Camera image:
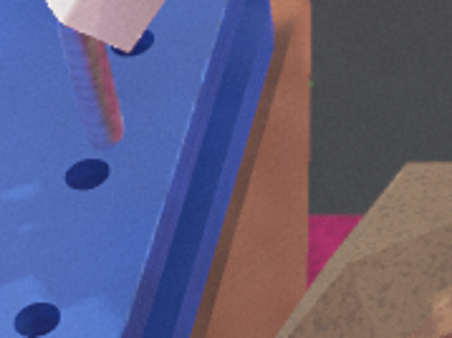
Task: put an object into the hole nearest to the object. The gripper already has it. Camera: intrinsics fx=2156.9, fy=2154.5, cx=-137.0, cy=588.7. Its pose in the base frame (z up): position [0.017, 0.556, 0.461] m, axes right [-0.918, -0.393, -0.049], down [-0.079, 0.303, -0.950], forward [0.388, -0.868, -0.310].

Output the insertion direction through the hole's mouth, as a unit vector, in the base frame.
[0.00, -0.57, -0.82]
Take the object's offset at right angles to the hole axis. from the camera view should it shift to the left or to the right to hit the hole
to the left
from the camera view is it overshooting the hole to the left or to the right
to the right
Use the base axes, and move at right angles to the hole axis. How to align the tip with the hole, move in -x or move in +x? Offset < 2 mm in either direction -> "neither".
+x
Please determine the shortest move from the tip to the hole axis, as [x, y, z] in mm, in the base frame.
[5.7, -2.1, 1.5]
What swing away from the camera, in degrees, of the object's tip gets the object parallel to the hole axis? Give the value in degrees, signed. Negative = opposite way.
0
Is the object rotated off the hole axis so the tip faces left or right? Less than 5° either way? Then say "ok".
ok
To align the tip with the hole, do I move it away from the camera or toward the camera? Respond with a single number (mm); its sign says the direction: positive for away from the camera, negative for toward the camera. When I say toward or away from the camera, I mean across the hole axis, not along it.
4.6
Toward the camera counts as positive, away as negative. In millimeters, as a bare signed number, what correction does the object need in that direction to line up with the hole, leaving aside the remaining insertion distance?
-4.6
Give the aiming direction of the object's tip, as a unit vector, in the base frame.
[0.00, -0.57, -0.82]
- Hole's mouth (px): (87, 174)
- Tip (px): (108, 144)
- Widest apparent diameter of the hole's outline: 47 px
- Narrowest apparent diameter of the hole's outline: 30 px
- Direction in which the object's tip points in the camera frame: [0.27, 0.60, 0.75]
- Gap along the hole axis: 8.6 mm
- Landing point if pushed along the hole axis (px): (117, 185)
